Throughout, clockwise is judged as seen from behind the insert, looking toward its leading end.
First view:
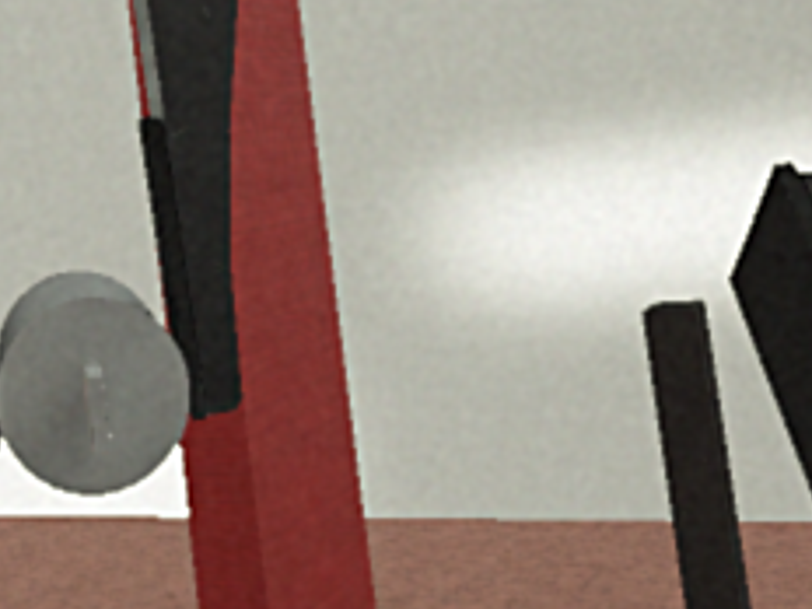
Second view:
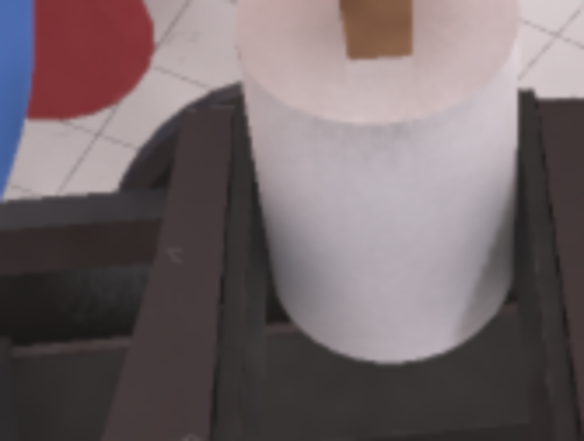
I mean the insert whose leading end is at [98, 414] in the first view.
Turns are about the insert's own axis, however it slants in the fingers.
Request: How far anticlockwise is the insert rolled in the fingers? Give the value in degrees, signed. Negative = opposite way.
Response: 2

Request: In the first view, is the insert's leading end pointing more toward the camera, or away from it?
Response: Toward

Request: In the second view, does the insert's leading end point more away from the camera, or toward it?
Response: Away
